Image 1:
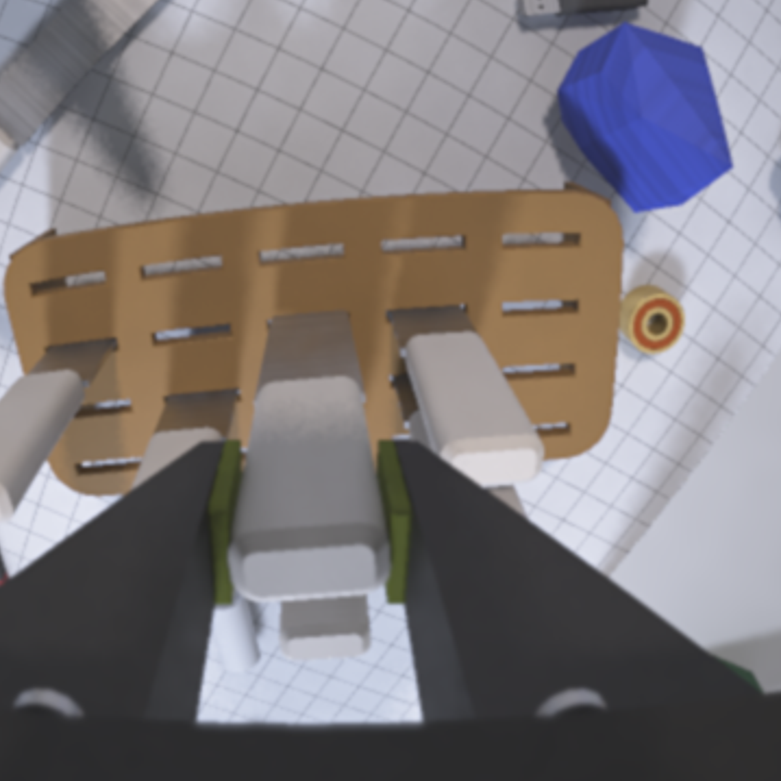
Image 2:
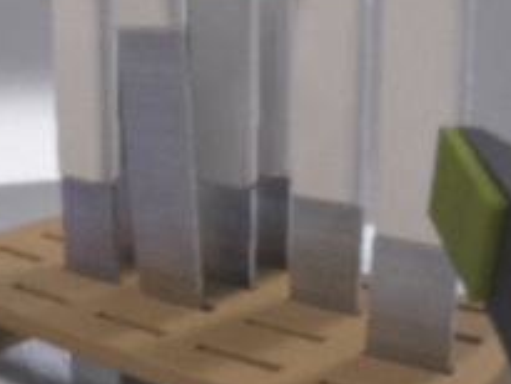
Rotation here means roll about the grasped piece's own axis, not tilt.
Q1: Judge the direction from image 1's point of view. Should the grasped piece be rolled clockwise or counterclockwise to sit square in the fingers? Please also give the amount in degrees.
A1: clockwise, 5°
